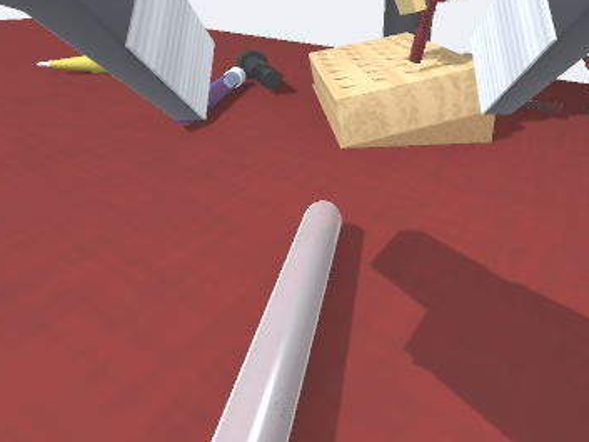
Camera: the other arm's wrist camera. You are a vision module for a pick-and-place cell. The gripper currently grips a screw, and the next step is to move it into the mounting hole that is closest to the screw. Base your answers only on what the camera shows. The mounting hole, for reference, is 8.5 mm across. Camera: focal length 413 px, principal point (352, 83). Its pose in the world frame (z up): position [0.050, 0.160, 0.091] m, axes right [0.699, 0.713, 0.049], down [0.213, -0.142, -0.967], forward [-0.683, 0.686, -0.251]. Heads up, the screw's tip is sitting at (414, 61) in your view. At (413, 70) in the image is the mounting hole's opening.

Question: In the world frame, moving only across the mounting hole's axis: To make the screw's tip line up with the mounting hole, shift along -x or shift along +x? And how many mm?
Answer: -x, 4 mm

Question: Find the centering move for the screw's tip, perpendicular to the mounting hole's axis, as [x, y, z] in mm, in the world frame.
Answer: [-3.6, 2.1, 0.0]

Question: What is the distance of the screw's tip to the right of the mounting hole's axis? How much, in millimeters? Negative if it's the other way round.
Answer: 2

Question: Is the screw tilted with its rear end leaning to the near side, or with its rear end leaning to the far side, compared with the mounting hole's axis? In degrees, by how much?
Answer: near side, 5.0°

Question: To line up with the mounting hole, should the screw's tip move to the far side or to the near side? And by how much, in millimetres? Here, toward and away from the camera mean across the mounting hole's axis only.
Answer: Hard to tell from this view: somewhere between 1 mm to the far side and 16 mm to the far side. I'd look again from closer, or from another side.

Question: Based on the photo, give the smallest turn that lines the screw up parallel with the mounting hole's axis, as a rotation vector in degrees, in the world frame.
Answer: [10, -19, -2]

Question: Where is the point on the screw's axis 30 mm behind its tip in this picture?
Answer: (427, 11)

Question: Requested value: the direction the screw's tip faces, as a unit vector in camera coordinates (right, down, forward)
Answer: [-0.19, 0.90, 0.40]

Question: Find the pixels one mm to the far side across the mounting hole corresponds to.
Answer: 0.5

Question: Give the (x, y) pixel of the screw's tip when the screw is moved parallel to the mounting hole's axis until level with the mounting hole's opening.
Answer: (415, 72)
